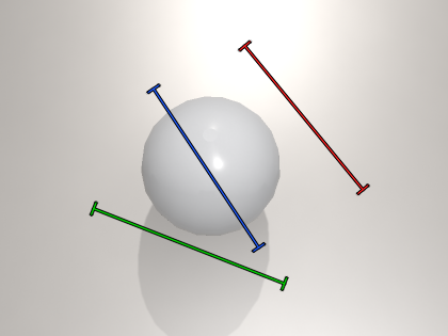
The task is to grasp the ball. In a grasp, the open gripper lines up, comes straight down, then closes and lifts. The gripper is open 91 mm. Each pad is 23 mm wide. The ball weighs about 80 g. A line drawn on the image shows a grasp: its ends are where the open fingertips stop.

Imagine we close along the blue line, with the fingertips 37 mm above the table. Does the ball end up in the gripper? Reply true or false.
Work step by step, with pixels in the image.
Open fingertips: (153, 88) and (258, 247)
Way in: clear.
The fingers overlap it by 26 mm from their tips.
Width at the pads: 61 mm
Once gripped, the pads press on it about 10° from head-on.
Weight: about 80 g
Center of mass: (211, 165), 4 mm horizontally from the middle of where it's gripped
The pads can hold that.
Answer: true
